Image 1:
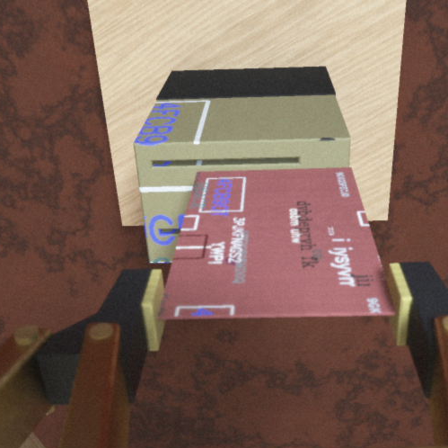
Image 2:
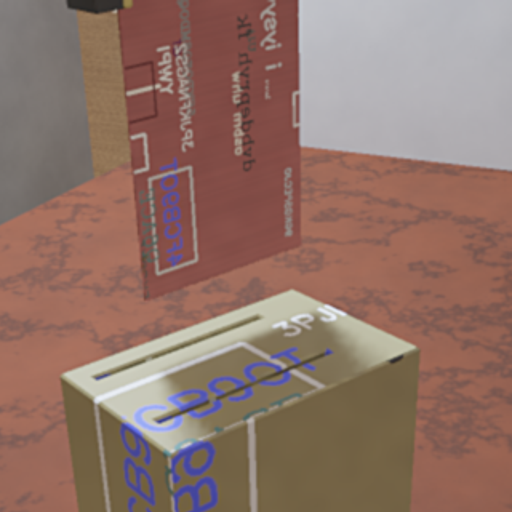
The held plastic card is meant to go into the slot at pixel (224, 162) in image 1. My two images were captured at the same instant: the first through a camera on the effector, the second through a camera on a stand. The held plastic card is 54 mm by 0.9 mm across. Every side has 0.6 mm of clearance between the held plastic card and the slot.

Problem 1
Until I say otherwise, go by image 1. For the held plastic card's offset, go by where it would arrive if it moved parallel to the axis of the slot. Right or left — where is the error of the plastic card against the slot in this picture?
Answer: Right

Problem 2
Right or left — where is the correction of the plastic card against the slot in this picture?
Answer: Left

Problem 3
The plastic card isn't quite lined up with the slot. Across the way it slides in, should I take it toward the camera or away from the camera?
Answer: away
